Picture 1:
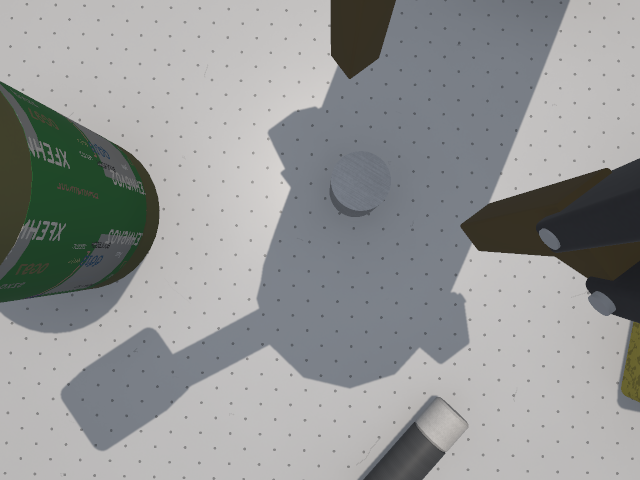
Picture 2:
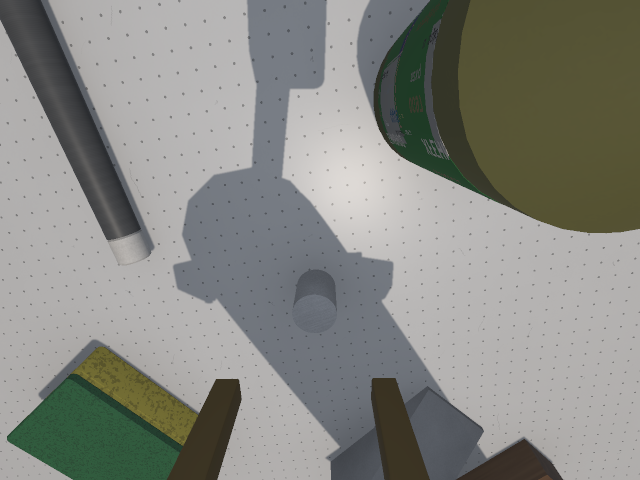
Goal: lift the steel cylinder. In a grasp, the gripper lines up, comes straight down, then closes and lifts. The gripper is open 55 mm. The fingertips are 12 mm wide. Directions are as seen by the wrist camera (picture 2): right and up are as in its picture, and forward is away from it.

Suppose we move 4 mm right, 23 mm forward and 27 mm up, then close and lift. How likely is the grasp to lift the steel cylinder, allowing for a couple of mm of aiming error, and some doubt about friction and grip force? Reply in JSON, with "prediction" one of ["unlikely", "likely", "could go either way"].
{"prediction": "could go either way"}

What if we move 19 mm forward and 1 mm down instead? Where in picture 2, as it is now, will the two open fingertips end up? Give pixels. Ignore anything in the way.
[250, 372] and [364, 372]

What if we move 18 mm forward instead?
[249, 372] and [365, 371]

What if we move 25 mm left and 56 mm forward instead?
[222, 345] and [314, 344]

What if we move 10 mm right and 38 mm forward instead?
[277, 356] and [379, 356]

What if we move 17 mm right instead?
[281, 389] and [412, 389]
